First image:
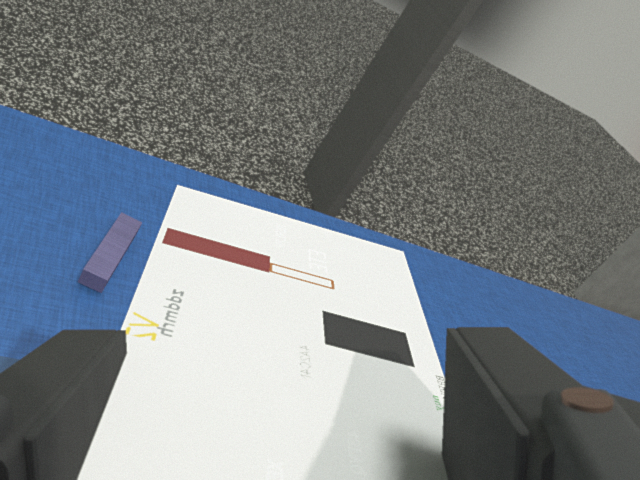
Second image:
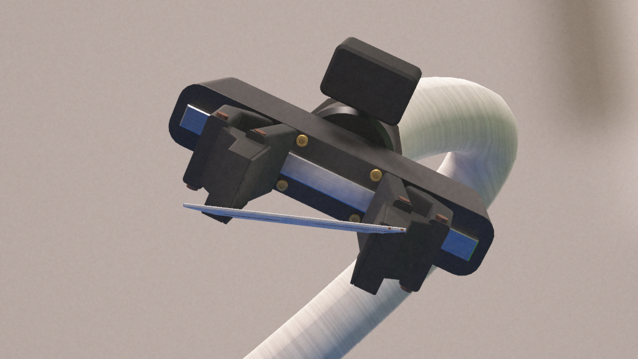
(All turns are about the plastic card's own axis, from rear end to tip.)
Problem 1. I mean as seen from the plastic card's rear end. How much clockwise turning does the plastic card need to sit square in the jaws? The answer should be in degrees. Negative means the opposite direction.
-19

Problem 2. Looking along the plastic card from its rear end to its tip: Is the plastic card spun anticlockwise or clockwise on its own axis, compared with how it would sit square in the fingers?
clockwise
